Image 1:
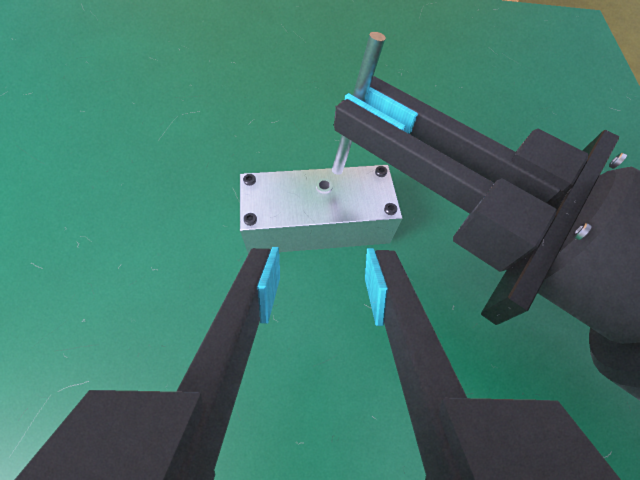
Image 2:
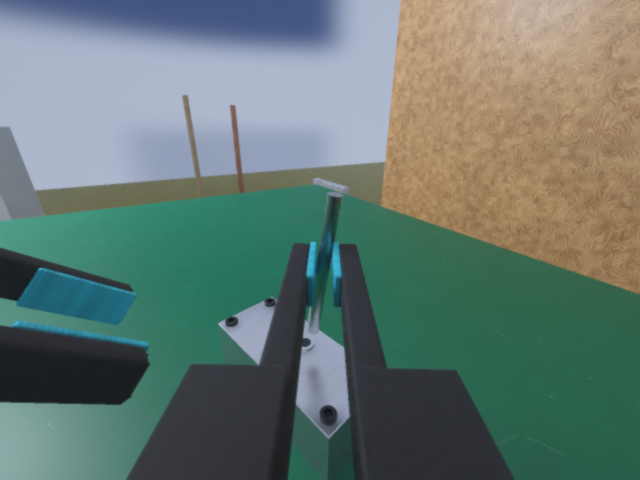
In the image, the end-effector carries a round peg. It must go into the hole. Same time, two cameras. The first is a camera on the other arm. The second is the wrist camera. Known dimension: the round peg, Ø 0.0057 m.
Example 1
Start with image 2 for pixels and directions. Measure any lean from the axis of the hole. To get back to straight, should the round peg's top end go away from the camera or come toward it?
Away
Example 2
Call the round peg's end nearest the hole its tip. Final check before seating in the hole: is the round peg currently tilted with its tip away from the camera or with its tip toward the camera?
It is tilted with its tip 4° away from the camera.
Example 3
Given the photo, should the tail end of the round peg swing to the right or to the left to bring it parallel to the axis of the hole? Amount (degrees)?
left, 7°
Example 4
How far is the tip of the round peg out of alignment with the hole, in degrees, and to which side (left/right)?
7 degrees, left
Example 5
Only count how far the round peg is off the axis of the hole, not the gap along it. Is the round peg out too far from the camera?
No
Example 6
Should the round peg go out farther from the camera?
Yes
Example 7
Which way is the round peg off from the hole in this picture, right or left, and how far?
Right, 3.7 mm
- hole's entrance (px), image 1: (324, 184)
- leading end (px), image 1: (337, 170)
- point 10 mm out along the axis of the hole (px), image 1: (325, 172)
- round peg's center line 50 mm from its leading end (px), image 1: (364, 78)
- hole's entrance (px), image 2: (304, 342)
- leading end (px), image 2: (312, 329)
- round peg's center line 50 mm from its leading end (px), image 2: (328, 233)
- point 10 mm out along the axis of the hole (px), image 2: (304, 326)
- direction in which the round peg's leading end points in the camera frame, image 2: [-0.14, 0.89, 0.44]
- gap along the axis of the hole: 11.7 mm
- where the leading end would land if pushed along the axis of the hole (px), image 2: (312, 349)
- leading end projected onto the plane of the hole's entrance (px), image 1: (335, 184)
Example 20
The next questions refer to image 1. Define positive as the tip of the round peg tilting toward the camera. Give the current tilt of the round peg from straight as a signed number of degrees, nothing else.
4
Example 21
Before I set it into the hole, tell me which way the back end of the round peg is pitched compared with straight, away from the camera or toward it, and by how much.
Away from the camera by 4°
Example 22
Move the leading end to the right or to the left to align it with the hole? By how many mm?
left, 5.9 mm
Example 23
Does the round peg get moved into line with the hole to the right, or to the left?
left
